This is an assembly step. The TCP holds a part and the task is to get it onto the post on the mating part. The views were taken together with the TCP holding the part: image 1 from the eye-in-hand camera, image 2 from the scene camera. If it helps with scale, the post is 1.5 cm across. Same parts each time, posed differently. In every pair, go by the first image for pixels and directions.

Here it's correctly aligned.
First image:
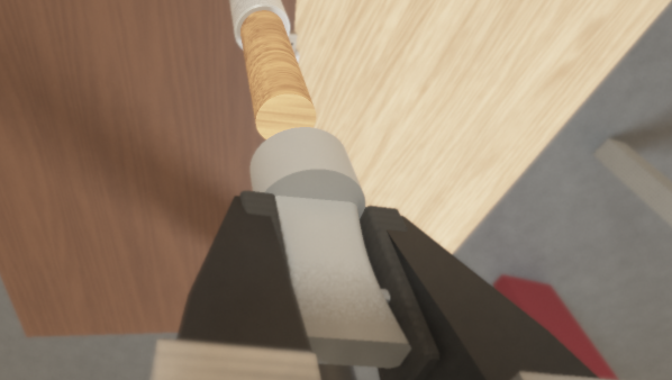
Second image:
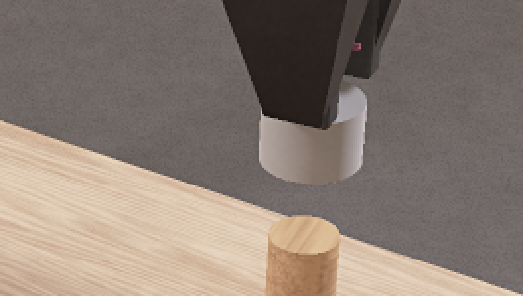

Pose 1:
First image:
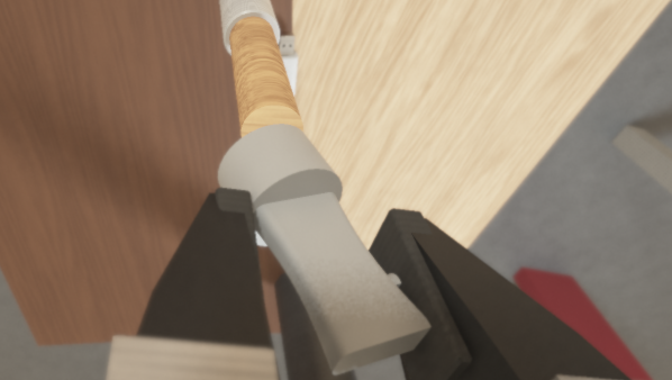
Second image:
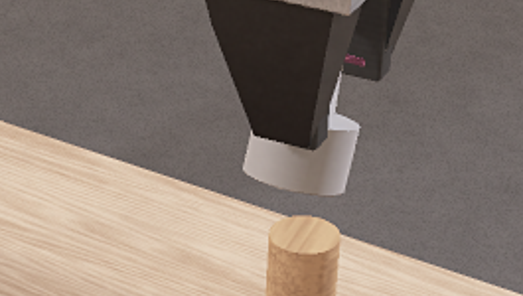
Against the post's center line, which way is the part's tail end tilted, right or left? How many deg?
17° right

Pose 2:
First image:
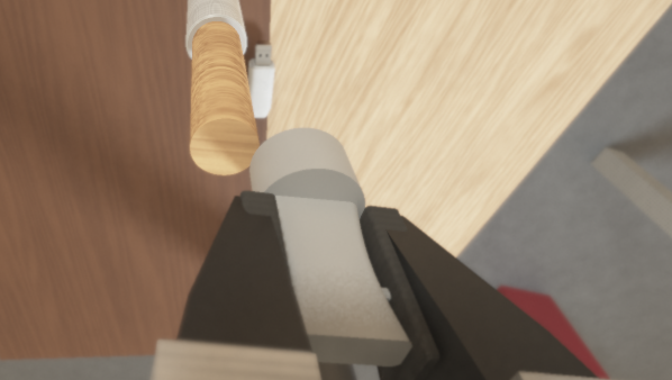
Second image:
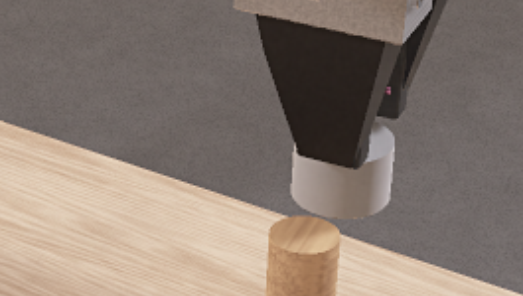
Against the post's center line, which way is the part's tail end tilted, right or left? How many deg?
0°
